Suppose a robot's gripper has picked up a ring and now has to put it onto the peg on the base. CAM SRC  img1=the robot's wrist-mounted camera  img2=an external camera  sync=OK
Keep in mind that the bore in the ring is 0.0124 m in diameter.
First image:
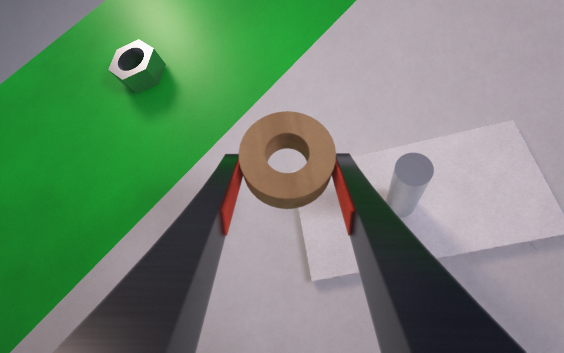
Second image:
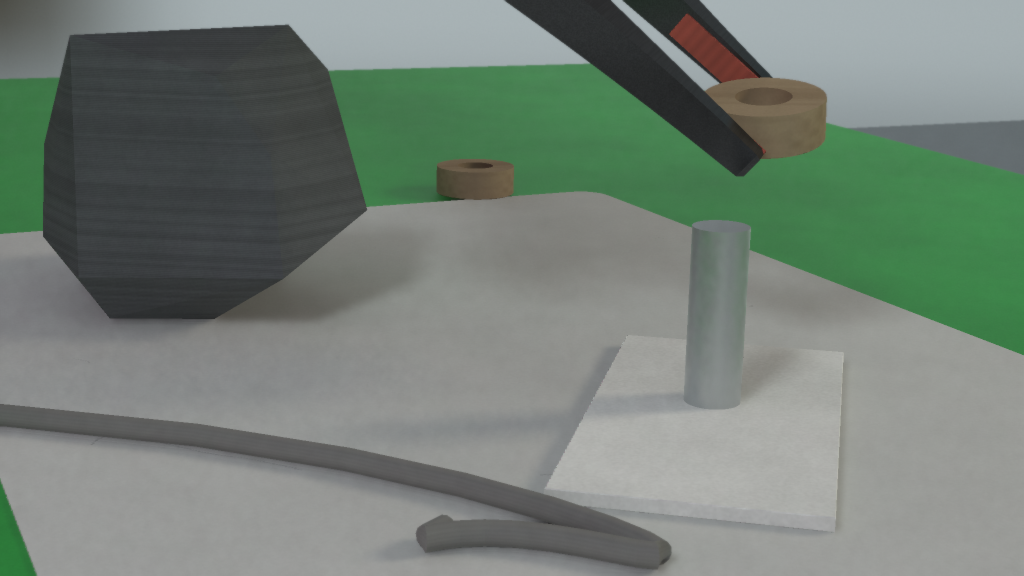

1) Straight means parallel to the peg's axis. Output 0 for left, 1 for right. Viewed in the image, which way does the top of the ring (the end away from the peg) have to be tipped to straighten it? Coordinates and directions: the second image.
1

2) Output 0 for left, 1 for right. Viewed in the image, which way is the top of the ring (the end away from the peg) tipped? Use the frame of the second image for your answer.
0

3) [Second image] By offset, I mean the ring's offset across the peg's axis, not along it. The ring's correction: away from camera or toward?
Toward the camera.

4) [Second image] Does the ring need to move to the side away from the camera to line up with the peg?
No

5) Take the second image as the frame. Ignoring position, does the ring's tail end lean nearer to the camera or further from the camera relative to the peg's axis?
nearer

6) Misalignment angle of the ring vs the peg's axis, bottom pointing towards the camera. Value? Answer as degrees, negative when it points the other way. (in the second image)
-11
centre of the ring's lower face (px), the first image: (287, 166)
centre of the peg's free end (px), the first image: (414, 169)
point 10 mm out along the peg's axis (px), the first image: (419, 155)
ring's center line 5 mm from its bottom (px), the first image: (287, 159)
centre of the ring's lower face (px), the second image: (762, 137)
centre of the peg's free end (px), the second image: (721, 226)
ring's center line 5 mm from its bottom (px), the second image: (763, 116)
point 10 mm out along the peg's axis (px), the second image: (724, 176)
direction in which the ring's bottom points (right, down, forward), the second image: [0.05, 0.90, 0.42]
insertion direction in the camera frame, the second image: [-0.02, 0.97, 0.25]
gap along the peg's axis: 12.2 mm
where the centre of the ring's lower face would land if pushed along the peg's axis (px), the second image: (759, 192)
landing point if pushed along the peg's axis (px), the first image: (294, 181)
